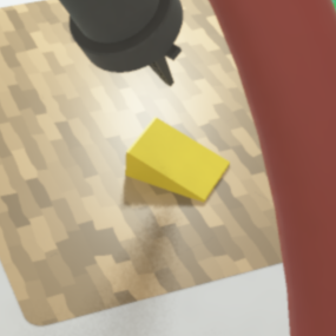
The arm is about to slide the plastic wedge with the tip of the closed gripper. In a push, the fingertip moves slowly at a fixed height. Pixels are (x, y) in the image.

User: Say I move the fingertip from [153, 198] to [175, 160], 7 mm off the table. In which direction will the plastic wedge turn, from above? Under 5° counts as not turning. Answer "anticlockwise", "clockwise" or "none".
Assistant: anticlockwise
